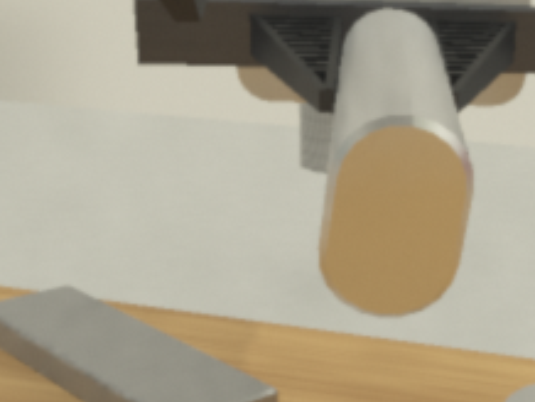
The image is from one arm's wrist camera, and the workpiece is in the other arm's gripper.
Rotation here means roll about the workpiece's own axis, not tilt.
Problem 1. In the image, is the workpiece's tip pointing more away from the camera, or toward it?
Toward
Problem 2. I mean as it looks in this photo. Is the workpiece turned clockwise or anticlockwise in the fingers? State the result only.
Clockwise
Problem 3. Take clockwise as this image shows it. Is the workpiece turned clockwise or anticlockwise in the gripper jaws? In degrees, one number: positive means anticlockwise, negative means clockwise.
-7.6
